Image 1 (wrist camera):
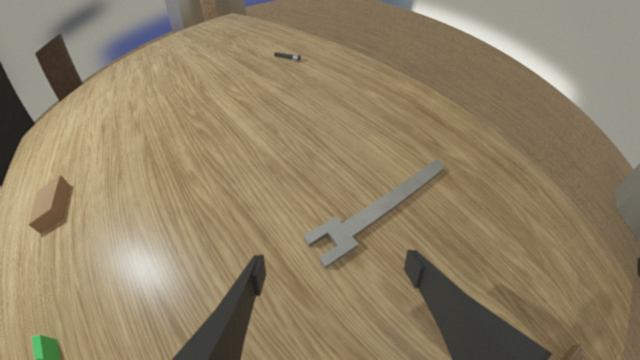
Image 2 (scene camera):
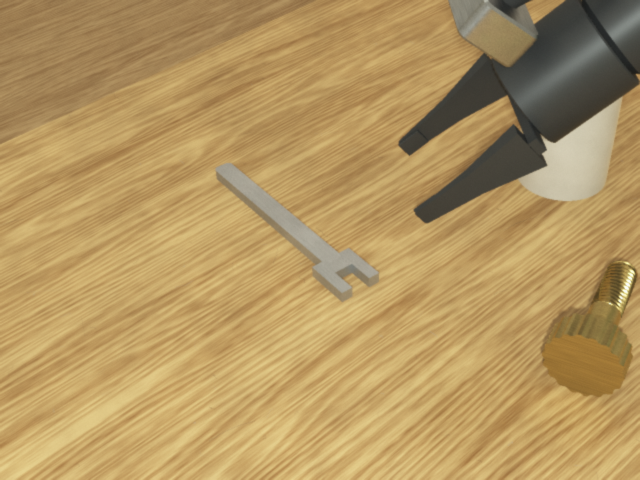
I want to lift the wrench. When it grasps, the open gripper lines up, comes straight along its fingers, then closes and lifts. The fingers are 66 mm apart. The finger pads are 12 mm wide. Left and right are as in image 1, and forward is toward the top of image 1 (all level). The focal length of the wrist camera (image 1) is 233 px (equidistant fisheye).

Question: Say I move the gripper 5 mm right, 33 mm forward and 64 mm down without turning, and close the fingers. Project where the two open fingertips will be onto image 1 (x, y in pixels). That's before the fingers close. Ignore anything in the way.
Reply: (292, 247) and (378, 244)

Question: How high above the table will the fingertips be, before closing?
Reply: 17 mm

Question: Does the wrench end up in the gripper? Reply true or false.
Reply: false
